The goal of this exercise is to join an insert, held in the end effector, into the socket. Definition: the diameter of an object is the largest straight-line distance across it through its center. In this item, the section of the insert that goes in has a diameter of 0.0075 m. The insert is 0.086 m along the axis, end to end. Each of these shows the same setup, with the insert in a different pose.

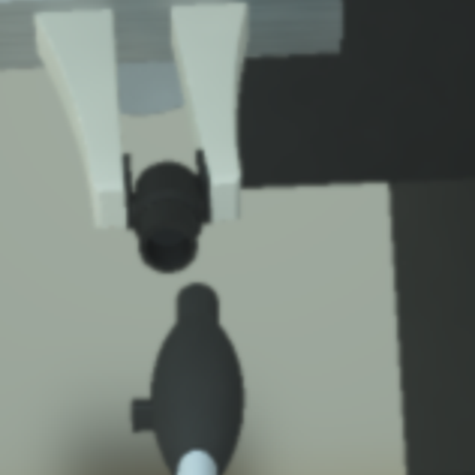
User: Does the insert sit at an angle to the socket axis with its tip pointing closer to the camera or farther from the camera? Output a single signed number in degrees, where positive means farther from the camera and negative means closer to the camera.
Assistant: -1
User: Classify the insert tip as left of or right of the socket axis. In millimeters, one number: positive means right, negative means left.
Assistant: 5
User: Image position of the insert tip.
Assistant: (197, 299)

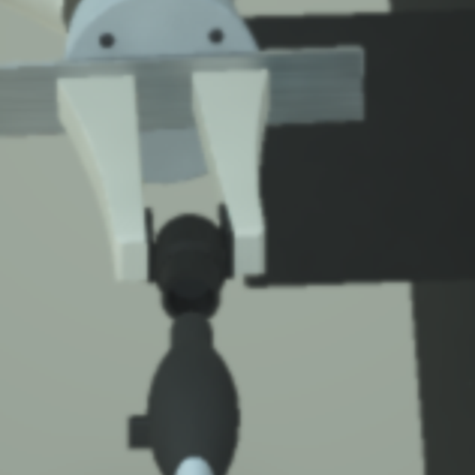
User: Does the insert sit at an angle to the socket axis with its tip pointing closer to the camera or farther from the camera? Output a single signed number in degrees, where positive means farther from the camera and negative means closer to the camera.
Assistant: 0
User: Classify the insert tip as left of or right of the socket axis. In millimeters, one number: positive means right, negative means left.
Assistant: 0
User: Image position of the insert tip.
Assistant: (191, 330)

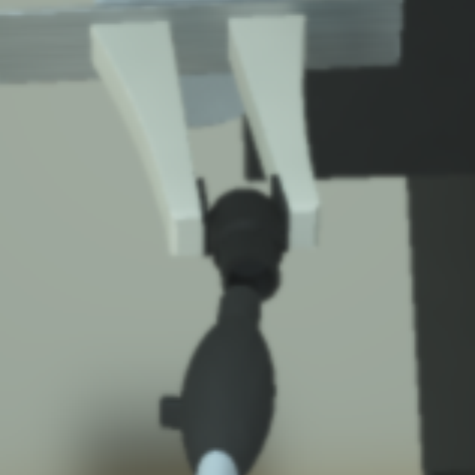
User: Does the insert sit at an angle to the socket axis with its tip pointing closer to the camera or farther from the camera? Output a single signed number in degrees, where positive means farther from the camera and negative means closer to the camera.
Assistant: 1
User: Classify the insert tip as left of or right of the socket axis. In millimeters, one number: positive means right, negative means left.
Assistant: -2
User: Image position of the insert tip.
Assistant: (241, 302)

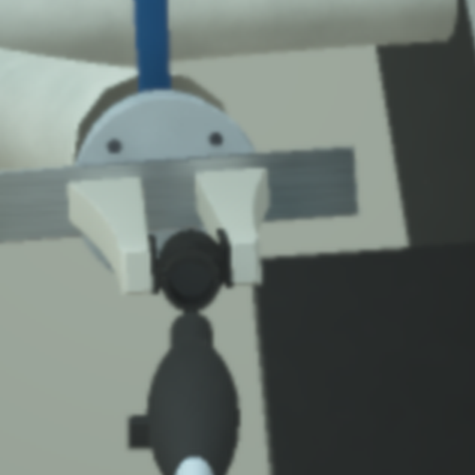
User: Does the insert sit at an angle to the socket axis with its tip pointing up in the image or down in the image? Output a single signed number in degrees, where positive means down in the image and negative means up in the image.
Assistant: -15
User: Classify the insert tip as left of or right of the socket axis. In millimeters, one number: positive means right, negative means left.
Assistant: 0
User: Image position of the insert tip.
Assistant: (191, 330)

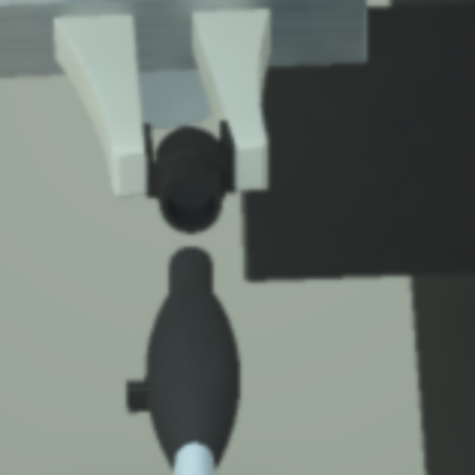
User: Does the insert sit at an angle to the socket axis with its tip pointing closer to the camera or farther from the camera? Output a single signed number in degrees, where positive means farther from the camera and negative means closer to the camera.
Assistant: -15
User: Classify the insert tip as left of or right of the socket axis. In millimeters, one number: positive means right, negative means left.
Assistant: 0
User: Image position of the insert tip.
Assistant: (190, 262)

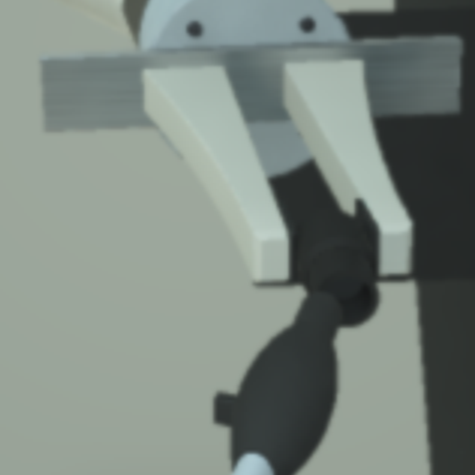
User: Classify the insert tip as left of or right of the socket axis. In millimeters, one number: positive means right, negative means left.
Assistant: -5
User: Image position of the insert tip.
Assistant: (322, 309)
